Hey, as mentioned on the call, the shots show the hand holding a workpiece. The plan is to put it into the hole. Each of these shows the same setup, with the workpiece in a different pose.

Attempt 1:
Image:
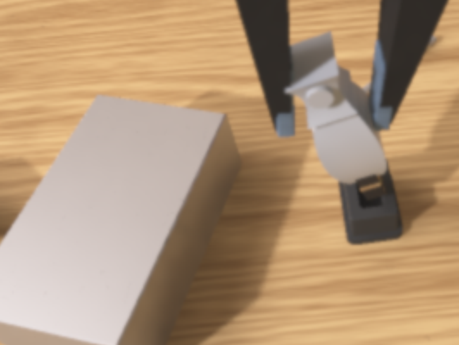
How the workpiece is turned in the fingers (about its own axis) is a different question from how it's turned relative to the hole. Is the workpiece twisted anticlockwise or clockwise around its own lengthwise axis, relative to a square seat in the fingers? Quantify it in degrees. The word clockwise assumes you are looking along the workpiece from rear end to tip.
0 deg
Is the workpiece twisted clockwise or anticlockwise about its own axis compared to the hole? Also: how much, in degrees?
0 deg
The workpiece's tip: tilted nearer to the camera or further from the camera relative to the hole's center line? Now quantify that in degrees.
1 deg further
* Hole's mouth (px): (369, 187)
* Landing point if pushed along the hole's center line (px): (373, 190)

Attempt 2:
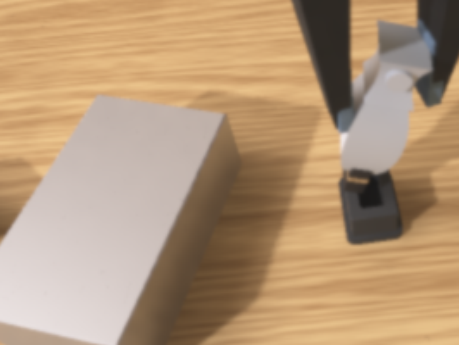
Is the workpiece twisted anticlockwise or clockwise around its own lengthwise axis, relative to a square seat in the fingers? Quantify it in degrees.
20 deg clockwise
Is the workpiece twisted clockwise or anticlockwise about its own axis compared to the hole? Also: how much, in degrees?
8 deg clockwise
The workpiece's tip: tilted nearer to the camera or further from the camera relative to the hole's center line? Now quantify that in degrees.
2 deg nearer
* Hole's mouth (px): (369, 187)
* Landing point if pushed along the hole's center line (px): (353, 184)

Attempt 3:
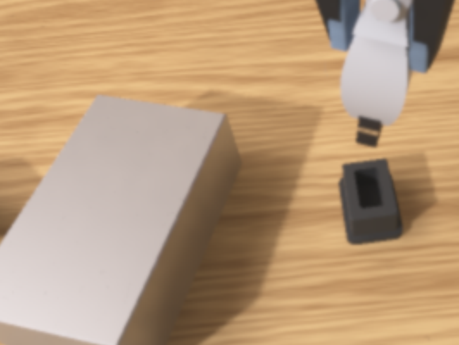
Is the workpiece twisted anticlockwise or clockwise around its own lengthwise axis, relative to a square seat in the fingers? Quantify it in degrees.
10 deg anticlockwise
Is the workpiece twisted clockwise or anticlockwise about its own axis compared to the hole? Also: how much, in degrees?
22 deg clockwise
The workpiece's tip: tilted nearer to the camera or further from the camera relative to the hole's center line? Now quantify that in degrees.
1 deg nearer
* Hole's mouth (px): (369, 187)
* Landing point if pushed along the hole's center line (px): (372, 177)

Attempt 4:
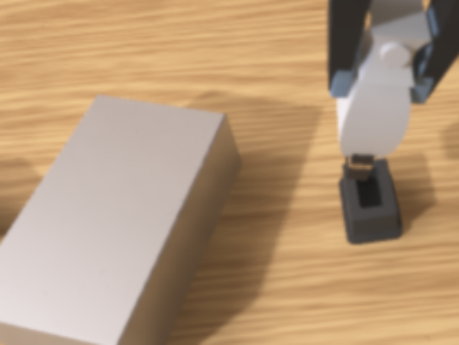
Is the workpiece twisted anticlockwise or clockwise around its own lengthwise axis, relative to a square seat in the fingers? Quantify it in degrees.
0 deg
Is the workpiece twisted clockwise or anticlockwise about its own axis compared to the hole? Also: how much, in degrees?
4 deg clockwise
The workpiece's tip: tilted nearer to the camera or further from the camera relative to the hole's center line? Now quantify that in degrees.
1 deg nearer
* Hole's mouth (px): (369, 187)
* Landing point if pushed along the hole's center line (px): (357, 193)

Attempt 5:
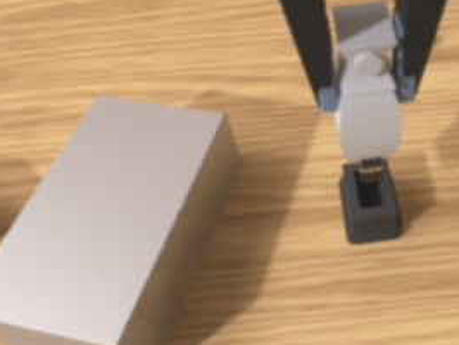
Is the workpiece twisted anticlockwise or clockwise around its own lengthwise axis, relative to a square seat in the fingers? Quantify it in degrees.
0 deg
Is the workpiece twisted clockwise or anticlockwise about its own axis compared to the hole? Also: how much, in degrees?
0 deg
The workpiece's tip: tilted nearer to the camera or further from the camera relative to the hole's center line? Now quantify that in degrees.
0 deg
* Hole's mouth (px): (369, 187)
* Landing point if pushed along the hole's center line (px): (369, 187)

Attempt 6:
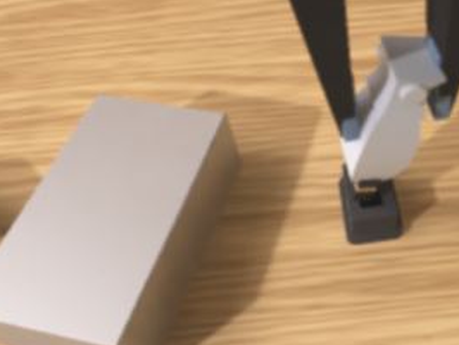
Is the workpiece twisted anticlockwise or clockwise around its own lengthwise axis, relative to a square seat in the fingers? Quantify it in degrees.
1 deg clockwise
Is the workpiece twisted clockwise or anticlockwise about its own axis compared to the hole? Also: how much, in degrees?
6 deg anticlockwise
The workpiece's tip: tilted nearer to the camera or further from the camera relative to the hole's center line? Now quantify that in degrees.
1 deg nearer
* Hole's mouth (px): (369, 187)
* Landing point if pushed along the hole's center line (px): (356, 189)

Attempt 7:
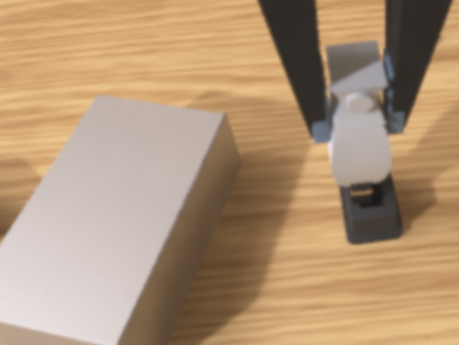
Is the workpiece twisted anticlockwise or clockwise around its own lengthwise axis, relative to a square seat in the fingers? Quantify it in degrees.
0 deg
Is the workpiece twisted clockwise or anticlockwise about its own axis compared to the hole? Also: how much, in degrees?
0 deg
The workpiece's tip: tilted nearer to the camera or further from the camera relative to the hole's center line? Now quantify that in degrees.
2 deg further
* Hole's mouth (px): (369, 187)
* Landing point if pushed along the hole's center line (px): (358, 189)

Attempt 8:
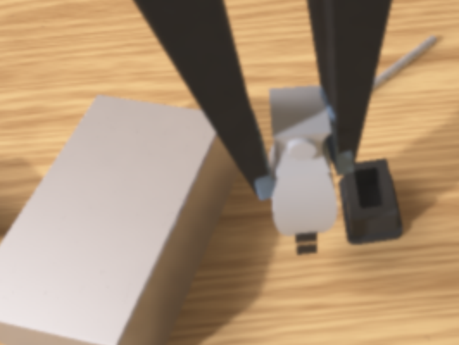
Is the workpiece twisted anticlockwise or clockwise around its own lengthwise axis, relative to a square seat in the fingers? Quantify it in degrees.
12 deg clockwise
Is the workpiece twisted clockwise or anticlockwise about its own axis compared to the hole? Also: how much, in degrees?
0 deg
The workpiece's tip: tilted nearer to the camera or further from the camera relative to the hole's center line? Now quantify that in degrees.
2 deg nearer
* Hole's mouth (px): (369, 187)
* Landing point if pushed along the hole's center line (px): (305, 237)
